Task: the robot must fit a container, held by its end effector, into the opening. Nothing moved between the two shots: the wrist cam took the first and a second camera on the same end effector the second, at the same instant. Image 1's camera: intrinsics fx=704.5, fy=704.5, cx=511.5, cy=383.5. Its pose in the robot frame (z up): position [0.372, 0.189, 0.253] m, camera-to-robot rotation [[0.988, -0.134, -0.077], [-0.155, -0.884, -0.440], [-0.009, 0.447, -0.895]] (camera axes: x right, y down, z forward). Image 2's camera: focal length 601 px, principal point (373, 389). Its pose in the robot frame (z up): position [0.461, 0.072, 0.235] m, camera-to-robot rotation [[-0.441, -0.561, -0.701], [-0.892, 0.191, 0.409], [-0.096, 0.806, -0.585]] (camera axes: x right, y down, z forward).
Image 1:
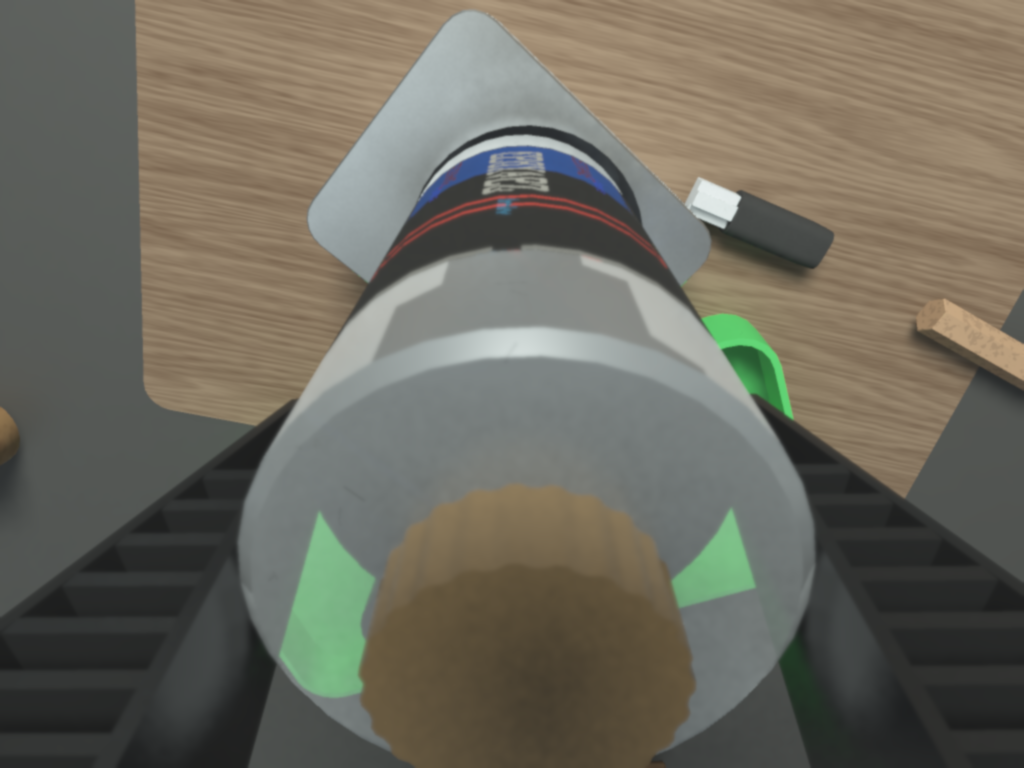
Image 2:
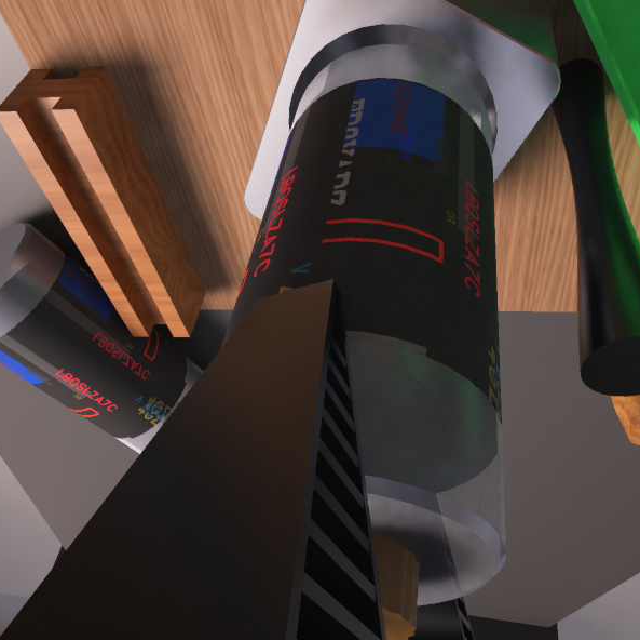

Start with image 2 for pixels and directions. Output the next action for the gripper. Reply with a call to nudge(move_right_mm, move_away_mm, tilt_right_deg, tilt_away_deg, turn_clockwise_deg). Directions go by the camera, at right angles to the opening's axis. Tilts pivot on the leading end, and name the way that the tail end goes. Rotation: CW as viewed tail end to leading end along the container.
nudge(-0.6, -1.3, 0, 0, 0)
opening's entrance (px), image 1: (526, 248)
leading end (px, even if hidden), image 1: (521, 251)
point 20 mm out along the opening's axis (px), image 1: (527, 269)
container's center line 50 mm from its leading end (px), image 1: (522, 312)
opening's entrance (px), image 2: (391, 135)
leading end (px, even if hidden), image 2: (392, 144)
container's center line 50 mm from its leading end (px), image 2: (378, 244)
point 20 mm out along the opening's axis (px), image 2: (386, 171)
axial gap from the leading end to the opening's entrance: 2.7 mm
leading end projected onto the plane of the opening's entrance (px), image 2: (392, 139)
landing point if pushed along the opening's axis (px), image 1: (521, 248)
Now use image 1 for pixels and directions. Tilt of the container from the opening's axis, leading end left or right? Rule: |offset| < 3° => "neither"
neither
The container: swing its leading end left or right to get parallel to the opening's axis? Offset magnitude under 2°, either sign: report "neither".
neither
